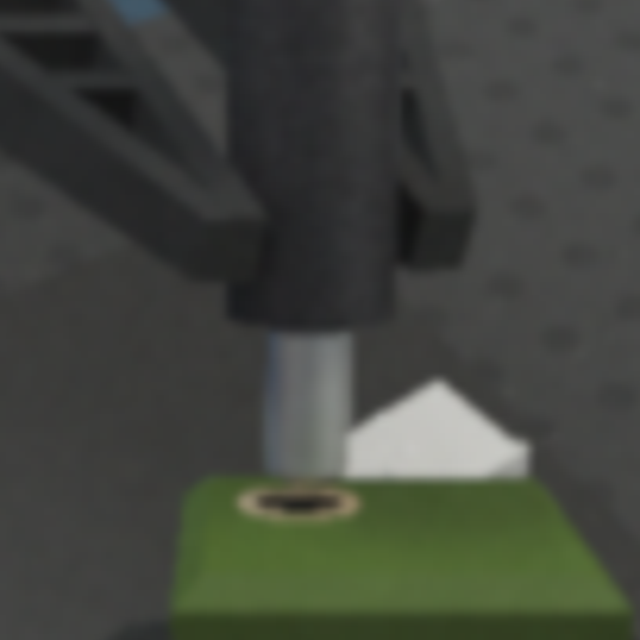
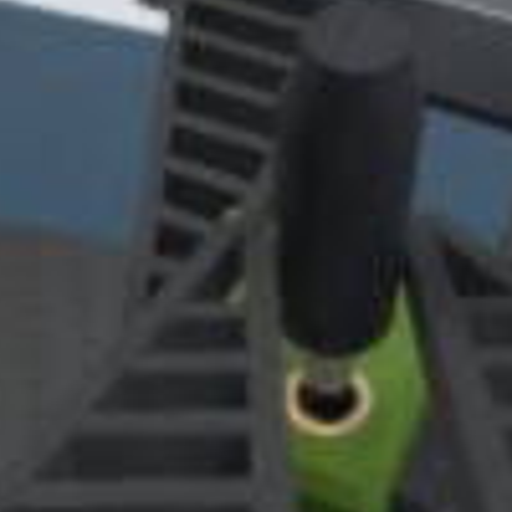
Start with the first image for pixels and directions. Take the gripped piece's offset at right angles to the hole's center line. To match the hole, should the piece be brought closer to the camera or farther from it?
Farther

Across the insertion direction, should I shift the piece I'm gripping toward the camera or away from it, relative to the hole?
I should shift it away from the camera.
